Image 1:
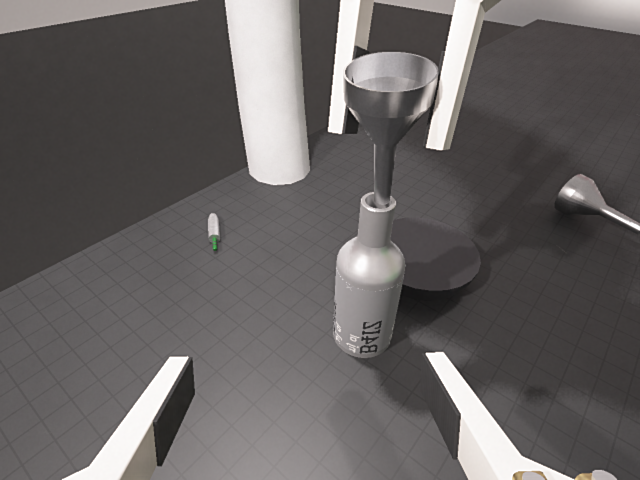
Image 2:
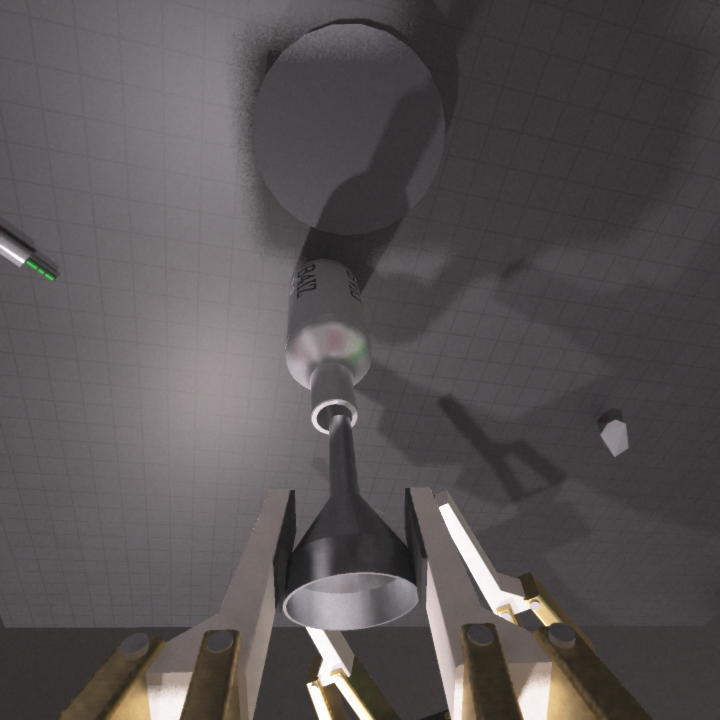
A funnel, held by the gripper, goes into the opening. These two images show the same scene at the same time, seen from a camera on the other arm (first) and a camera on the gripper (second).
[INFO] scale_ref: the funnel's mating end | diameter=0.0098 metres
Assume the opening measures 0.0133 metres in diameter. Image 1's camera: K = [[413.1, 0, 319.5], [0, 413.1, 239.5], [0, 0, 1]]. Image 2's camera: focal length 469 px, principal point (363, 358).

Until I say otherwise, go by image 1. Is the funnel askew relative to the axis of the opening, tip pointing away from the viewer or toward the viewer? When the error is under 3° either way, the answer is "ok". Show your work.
If it were straight, the funnel would be seen about 56° from end-on
It's seen about 50° from end-on
Its tail end leans 56 - 50 = 6° toward the viewer, so its tip points away from the viewer
Answer: away

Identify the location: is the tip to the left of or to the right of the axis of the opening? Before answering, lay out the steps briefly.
Tip at (381, 199), opening at (378, 201)
Gap along the axis ≈ 1.8 mm
Pushed straight in, it lands at (381, 202)
Its miss has a component of 3.2 px to the right
Scale that way ≈ 2.04 px/mm
Offset = 3.2 / 2.04 = 1.6 mm
Answer: right

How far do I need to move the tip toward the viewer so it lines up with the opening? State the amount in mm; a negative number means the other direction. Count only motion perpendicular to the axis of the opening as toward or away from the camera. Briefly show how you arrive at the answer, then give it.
Image 1: tip at (381, 199), opening at (378, 201)
Image 2: tip at (339, 422), opening at (334, 418)
Let g be the gap along the axis, d the offset away from image 1's camera, and s the offset to the right in image 1
s ≈ 1.6 mm
In image 1 it looks 0.9 mm out along the axis: 0.83 g + 0.56 d = 0.9
In image 2 it looks 1.6 mm out along the axis: 0.66 g - 0.72 d - 0.2 s = 1.6
Solving: g = 1.8 mm, d = -1.0 mm
Answer: -1.0
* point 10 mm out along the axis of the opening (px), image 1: (380, 183)
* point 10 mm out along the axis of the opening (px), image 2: (336, 437)
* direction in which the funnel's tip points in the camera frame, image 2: [-0.09, -0.65, 0.75]
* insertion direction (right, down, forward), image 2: [-0.11, -0.56, 0.82]
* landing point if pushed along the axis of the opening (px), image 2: (339, 418)
